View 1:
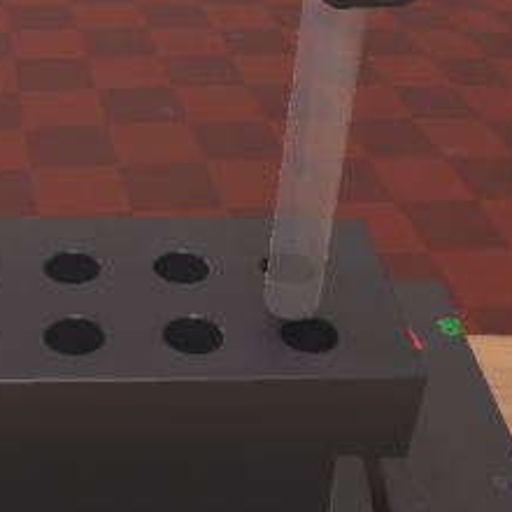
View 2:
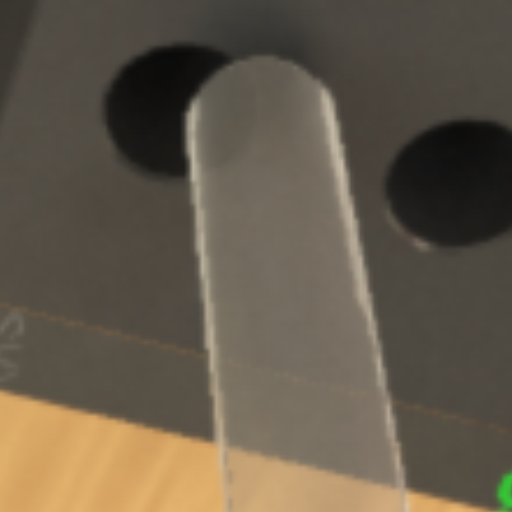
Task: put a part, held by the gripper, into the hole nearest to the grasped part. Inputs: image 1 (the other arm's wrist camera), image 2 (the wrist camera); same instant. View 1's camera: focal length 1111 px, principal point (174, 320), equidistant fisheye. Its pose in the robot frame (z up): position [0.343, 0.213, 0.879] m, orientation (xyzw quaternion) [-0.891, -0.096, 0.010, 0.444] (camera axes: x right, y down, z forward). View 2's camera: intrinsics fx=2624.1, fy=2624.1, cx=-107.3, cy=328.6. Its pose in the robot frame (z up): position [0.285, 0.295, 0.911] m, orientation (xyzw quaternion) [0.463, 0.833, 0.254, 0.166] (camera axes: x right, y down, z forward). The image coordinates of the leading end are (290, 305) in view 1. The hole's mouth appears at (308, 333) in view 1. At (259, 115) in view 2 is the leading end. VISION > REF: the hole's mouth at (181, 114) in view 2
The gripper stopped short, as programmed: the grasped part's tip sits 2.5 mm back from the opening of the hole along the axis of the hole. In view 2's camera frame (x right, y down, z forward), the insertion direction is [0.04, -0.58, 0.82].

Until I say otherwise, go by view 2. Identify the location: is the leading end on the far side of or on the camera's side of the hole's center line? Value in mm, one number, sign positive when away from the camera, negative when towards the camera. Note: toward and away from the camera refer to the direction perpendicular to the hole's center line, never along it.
-0.7

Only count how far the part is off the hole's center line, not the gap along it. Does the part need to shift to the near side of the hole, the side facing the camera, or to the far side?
far
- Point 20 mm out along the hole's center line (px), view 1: (328, 219)
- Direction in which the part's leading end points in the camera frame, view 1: [-0.07, 0.79, 0.61]
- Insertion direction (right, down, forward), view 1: [-0.07, 0.79, 0.61]
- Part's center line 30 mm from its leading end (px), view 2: (305, 439)
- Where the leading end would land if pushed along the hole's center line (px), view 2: (256, 93)
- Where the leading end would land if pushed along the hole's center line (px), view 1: (288, 318)

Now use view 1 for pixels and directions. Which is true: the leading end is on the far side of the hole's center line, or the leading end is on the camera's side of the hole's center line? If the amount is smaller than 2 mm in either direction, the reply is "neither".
Far side

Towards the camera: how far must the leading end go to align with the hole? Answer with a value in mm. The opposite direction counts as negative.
2.8
